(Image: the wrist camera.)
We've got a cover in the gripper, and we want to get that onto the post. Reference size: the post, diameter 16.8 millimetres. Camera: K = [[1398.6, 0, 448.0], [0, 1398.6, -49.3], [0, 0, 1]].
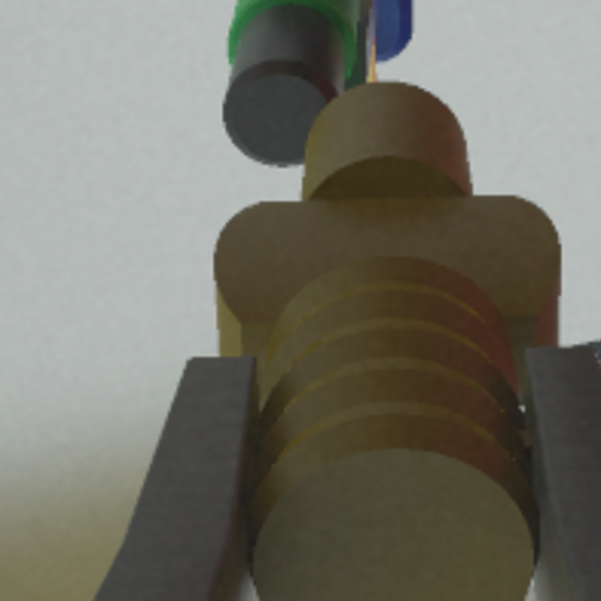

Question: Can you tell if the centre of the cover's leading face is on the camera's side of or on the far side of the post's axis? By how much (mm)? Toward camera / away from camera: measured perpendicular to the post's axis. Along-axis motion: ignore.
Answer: 2 mm to the camera's side
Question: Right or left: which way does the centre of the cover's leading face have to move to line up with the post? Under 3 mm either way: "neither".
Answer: left
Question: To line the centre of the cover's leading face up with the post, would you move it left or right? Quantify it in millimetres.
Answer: 14 mm left
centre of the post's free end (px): x=281, y=118
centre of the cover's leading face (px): x=386, y=154
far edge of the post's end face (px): x=279, y=162
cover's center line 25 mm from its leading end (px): x=388, y=251
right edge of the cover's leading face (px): x=466, y=158
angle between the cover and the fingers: 1 degree
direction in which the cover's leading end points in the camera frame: [-0.05, -0.31, 0.95]
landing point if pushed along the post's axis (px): x=385, y=112
